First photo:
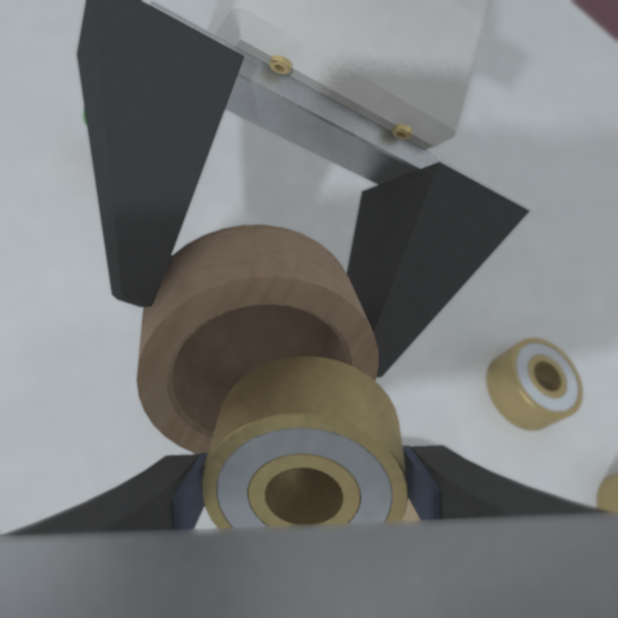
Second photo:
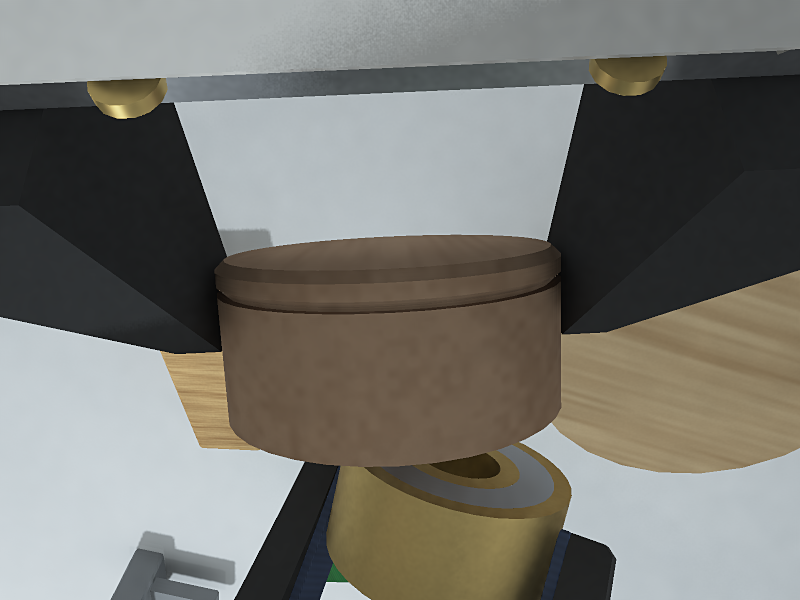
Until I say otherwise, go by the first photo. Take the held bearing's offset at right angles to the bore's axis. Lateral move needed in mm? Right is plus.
-7.4 mm
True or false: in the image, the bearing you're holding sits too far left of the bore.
False
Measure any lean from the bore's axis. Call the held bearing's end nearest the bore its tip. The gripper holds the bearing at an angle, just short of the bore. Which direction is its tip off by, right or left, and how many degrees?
Right, 12 degrees
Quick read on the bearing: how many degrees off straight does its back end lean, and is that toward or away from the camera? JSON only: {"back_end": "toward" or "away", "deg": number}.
{"back_end": "toward", "deg": 9}
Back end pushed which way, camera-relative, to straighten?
Away from the camera.
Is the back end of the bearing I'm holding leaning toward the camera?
Yes.
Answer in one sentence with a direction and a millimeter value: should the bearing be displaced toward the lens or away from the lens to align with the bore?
It should be displaced 6.8 mm toward the lens.
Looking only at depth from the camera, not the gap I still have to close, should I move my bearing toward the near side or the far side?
Toward the near side.
